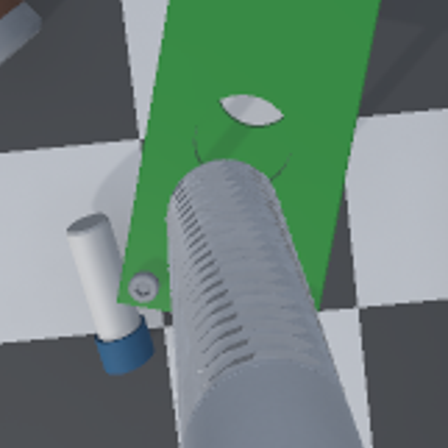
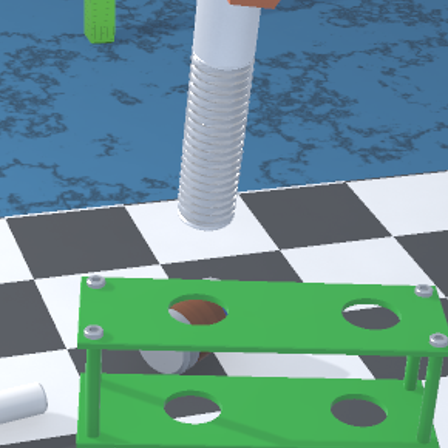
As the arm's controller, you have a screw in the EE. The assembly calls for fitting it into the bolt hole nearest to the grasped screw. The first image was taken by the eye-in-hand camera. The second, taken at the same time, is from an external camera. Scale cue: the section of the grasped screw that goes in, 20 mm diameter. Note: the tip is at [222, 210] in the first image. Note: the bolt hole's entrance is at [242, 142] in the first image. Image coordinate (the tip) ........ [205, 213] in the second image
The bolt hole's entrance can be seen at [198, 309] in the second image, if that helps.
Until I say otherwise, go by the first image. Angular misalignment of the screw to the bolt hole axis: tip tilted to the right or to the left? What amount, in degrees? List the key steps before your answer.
Tip at [222, 210]
50 mm back along its center line: [254, 369]
If it were straight, that would be at [178, 371]
The difference has a component of 72.9 px to the right
At about 7.88 px/mm, that's 72.9 / 7.88 = 9.3 mm
Its back end leans asin(9.3 / 50) = 11° that way, so its tip points to the left
Final answer: left, 11 degrees
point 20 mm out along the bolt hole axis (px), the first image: [233, 177]
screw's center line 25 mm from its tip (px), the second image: [212, 154]
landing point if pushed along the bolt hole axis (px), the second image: [200, 308]
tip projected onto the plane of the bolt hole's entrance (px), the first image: [241, 139]
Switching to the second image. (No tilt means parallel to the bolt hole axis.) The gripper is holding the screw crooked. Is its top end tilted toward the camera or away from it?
toward
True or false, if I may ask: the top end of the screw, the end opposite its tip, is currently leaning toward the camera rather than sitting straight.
True
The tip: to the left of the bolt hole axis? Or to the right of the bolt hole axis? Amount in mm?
right, 0.7 mm
